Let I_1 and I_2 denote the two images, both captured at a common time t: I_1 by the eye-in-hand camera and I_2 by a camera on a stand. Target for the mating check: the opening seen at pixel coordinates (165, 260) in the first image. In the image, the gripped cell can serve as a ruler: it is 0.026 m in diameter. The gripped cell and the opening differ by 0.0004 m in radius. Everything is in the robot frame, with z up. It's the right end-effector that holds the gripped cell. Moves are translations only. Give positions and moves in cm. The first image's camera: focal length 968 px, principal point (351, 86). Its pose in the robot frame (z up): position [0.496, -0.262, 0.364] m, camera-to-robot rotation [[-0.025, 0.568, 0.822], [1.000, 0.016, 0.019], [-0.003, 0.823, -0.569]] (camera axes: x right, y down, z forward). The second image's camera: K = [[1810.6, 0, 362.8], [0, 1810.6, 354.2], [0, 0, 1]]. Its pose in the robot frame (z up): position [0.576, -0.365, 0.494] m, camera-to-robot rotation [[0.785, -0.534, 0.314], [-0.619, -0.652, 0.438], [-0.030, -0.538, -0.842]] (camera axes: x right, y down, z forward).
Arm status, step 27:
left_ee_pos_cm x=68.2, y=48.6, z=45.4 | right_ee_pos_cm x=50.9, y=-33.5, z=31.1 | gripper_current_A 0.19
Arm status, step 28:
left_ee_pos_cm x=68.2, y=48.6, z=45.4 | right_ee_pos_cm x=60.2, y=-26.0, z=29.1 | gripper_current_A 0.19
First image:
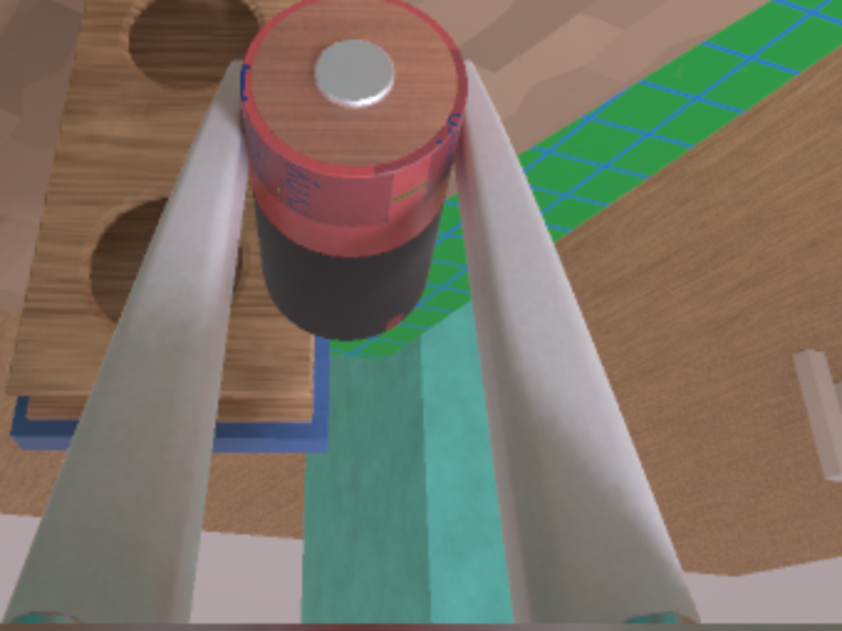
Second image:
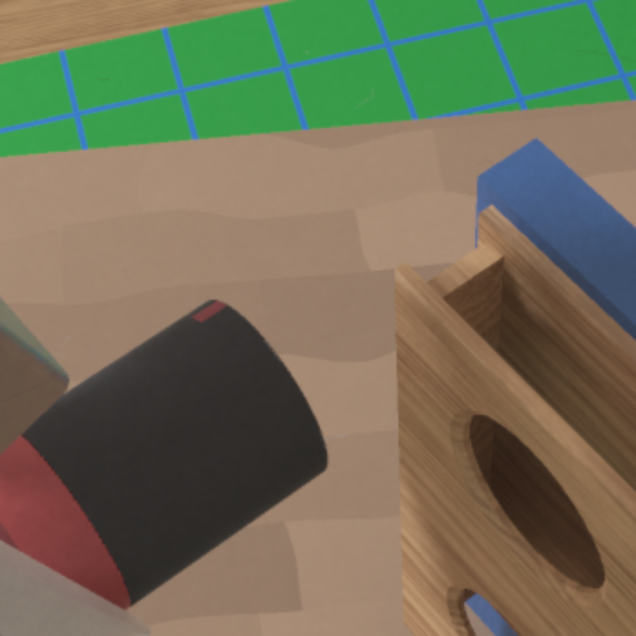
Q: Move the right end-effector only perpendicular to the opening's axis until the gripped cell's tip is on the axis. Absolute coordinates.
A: x=60.2, y=-29.1, z=28.4
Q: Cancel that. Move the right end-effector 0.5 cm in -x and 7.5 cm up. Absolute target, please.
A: x=59.7, y=-26.0, z=36.6
